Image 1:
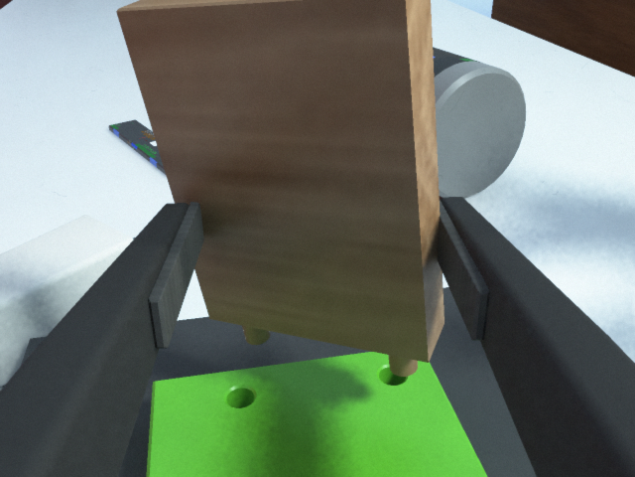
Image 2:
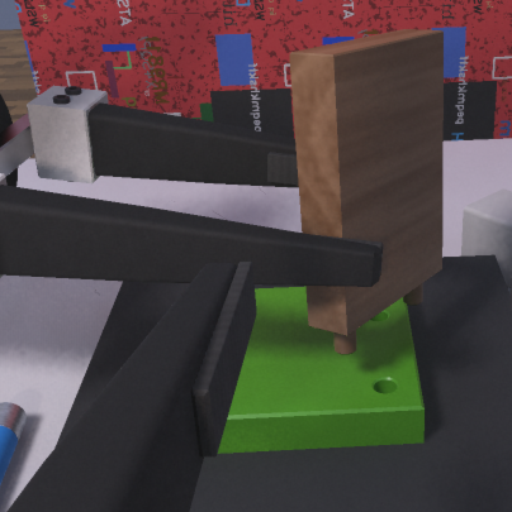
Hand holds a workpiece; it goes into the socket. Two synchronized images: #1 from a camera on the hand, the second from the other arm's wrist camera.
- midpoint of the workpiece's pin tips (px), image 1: (327, 352)
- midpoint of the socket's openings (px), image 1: (317, 385)
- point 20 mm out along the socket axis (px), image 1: (316, 315)
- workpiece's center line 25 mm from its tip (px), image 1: (310, 259)
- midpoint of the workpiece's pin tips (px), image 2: (381, 325)
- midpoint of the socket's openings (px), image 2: (381, 347)
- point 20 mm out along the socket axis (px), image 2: (380, 288)
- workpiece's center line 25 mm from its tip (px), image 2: (378, 240)
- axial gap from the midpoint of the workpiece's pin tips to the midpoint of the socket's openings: 9 mm
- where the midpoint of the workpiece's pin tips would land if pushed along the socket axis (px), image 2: (381, 352)
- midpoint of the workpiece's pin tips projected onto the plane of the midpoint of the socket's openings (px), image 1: (327, 383)

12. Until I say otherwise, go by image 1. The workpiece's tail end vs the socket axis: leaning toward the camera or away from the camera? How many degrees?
toward, 1.7°

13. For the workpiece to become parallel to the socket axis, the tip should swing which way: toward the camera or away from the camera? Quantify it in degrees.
toward, 1.7°

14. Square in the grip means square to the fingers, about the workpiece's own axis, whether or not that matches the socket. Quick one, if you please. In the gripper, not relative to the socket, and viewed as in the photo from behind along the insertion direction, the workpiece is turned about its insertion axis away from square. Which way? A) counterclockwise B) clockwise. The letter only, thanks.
B

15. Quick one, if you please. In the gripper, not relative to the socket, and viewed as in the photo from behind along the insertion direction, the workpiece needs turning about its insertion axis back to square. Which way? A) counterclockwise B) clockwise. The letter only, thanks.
A

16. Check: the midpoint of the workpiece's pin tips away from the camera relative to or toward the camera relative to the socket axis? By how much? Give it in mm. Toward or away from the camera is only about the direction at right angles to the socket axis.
0 mm

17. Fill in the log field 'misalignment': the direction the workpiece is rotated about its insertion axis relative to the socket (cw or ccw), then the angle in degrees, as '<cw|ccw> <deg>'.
cw 35.2

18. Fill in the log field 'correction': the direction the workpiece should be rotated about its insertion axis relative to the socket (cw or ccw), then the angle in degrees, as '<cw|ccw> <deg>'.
ccw 35.2

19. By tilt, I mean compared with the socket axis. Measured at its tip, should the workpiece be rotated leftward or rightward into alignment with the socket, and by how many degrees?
Leftward, 7.3°

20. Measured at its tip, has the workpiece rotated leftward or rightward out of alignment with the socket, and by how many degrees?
Rightward, 7.3°
